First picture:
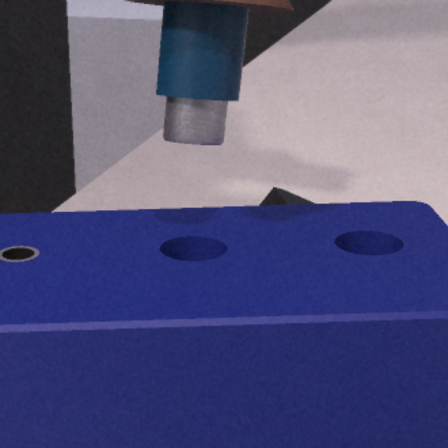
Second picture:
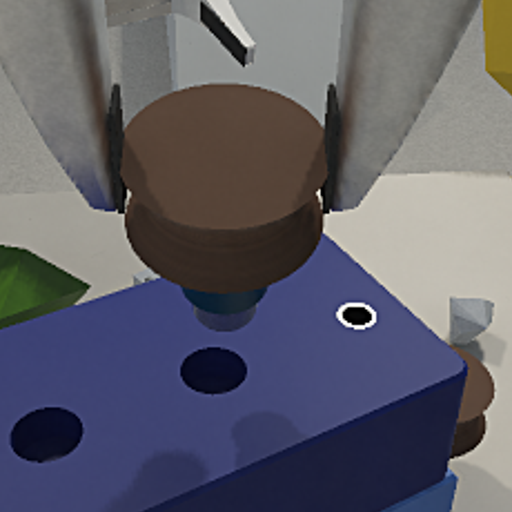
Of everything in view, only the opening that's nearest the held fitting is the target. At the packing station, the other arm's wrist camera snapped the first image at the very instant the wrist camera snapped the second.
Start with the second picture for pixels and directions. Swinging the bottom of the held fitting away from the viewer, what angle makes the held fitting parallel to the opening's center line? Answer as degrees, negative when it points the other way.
-13
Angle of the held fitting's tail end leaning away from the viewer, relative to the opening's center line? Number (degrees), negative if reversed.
-13
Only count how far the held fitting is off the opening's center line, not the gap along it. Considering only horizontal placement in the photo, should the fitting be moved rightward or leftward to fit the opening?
It should be moved leftward.
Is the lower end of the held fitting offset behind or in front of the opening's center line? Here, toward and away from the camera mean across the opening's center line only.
In front
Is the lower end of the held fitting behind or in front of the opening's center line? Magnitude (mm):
In front, 4.2 mm
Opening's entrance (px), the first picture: (193, 248)
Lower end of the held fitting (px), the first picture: (193, 142)
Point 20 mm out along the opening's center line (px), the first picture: (194, 149)
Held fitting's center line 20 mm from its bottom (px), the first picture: (203, 32)
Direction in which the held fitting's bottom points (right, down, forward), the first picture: [-0.07, 0.94, 0.33]
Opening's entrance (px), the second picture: (213, 370)
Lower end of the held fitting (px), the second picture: (224, 307)
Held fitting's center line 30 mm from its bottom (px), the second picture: (224, 193)
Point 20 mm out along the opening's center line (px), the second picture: (212, 293)
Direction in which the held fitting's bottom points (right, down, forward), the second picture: [0.00, 0.68, 0.73]
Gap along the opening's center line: 20.1 mm
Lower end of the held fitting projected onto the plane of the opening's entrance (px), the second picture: (224, 385)
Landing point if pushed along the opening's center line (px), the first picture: (191, 239)
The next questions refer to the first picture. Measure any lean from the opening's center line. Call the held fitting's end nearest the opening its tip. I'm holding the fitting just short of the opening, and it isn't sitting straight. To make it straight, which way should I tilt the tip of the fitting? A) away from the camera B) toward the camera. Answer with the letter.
A
